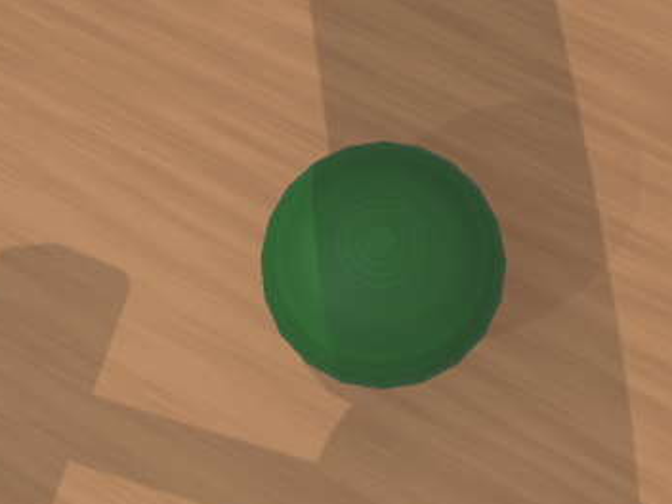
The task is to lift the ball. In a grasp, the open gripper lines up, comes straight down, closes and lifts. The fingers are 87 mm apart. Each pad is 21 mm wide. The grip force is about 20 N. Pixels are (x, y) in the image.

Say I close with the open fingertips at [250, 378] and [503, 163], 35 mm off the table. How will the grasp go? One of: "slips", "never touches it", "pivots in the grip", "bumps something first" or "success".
success
